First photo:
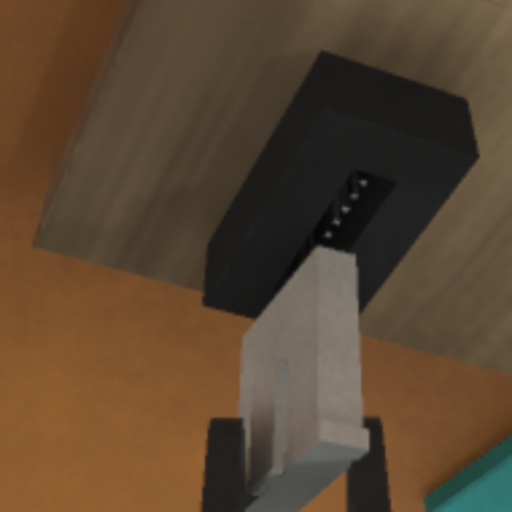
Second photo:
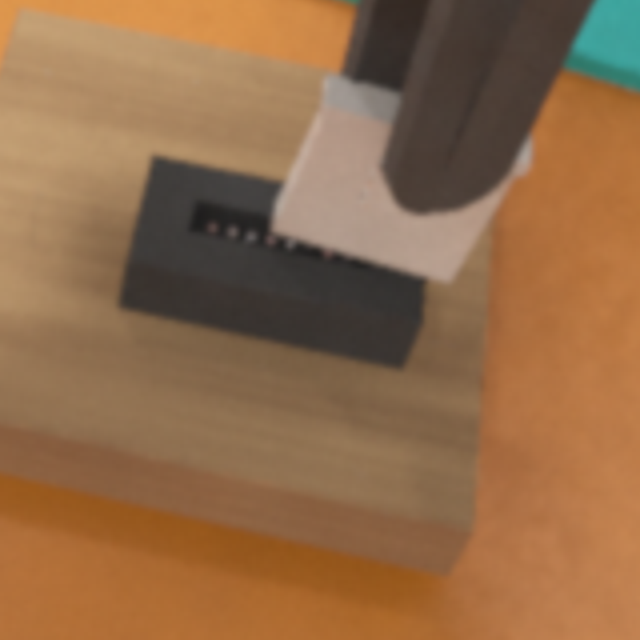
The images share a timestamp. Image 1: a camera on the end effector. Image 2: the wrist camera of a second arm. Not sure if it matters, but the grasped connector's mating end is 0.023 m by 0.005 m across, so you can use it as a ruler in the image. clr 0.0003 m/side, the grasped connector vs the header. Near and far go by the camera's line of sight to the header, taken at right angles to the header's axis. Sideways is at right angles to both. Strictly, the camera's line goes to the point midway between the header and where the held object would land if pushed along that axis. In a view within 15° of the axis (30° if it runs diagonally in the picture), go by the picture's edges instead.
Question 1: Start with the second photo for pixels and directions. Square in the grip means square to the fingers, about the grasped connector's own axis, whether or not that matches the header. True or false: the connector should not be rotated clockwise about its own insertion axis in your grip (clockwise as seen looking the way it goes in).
True
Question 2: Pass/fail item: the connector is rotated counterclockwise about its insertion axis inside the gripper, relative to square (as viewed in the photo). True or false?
False
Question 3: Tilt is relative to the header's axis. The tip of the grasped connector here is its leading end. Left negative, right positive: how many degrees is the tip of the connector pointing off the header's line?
-6°
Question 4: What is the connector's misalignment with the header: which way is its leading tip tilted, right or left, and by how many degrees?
Left, 6 degrees
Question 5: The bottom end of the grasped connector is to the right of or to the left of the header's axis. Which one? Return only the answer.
right
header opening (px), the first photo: (332,238)
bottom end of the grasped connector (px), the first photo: (296,296)
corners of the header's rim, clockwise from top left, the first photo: (353,168), (398,182), (313,301), (272,289)
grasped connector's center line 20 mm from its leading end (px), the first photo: (294,465)
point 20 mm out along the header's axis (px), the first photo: (339,393)
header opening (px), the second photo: (282,234)
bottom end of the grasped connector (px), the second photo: (361,244)
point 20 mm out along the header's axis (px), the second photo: (316,124)
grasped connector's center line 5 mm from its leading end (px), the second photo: (375,218)
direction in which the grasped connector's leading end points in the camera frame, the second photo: [-0.15, 0.61, 0.78]
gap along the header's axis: 1.7 mm
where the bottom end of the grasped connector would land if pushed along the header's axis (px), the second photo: (358,253)
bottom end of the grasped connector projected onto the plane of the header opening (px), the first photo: (296,285)
